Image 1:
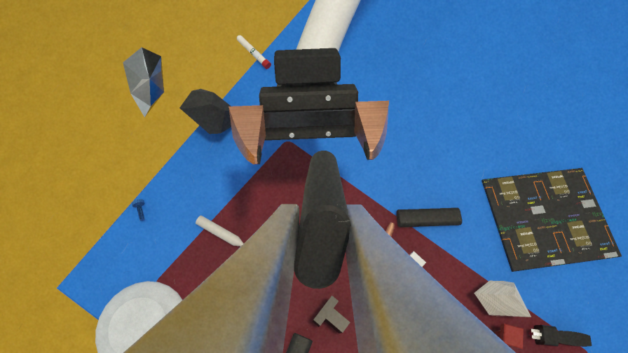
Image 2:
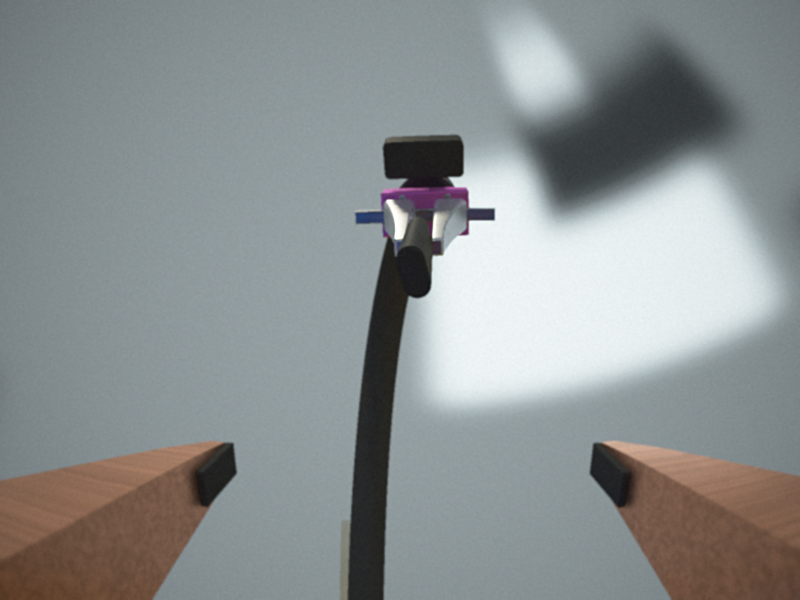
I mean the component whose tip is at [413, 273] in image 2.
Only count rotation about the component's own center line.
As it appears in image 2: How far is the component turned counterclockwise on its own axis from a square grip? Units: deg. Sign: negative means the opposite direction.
+13

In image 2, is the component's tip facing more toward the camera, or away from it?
Toward

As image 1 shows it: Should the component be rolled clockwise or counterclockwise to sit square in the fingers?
Counterclockwise
